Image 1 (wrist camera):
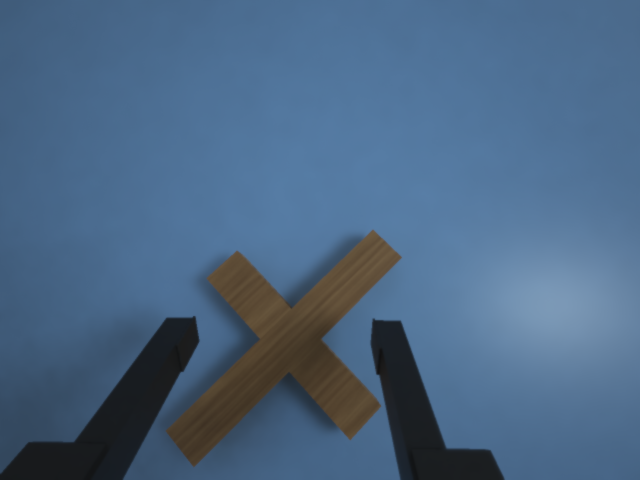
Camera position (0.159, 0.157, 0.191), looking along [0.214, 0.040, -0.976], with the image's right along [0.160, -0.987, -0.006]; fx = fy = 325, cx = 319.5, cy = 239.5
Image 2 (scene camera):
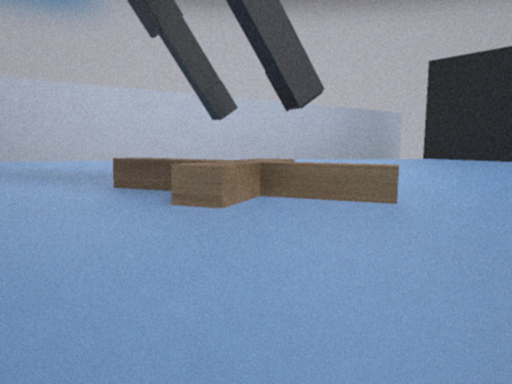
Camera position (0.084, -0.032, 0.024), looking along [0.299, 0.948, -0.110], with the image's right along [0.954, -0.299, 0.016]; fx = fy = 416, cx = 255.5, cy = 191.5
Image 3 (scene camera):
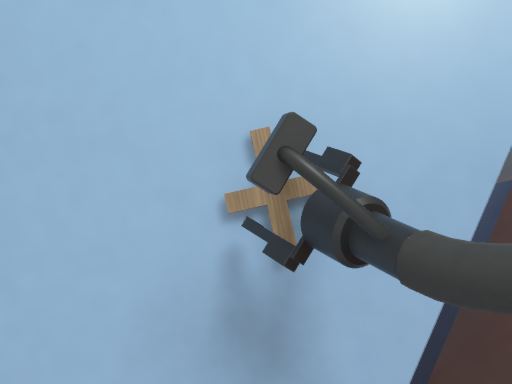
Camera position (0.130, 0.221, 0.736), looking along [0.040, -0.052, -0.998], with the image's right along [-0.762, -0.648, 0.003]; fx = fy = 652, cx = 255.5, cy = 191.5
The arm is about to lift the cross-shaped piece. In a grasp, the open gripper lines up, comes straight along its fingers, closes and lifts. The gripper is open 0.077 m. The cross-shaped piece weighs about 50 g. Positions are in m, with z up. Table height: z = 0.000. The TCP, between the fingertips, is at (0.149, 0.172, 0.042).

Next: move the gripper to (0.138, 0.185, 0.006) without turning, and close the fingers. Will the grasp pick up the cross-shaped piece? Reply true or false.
false

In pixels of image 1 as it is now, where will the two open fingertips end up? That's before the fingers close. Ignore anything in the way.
(194, 341) and (334, 343)
